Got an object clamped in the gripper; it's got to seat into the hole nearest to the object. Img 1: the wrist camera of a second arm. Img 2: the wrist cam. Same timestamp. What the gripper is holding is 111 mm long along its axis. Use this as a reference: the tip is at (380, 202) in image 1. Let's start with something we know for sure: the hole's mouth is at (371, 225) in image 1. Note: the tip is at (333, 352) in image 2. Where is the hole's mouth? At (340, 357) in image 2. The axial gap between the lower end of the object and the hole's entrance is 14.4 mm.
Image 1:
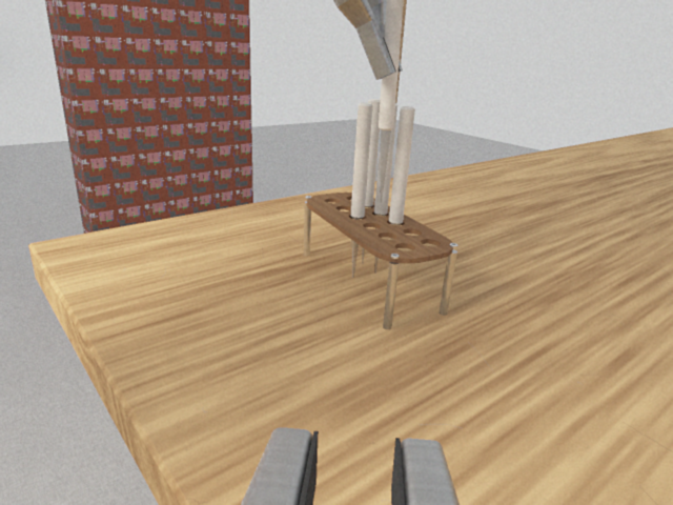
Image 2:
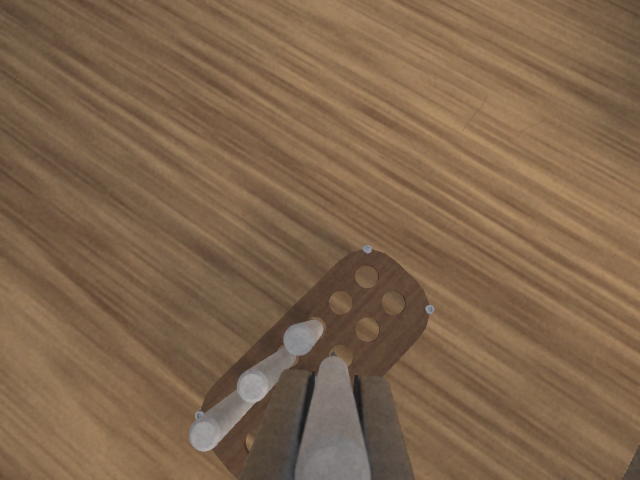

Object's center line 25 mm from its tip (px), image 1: (383, 160)
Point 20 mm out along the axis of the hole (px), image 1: (374, 193)
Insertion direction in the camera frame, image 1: [-0.05, 0.91, 0.40]
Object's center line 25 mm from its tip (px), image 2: (333, 361)
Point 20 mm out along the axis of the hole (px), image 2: (341, 363)
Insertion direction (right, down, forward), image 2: [0.05, 0.20, 0.98]
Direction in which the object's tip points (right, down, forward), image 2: [0.04, 0.18, 0.98]
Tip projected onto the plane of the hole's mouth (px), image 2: (333, 349)
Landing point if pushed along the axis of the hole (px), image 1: (378, 225)

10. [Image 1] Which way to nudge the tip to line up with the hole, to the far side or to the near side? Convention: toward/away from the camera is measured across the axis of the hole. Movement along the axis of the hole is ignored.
Near side
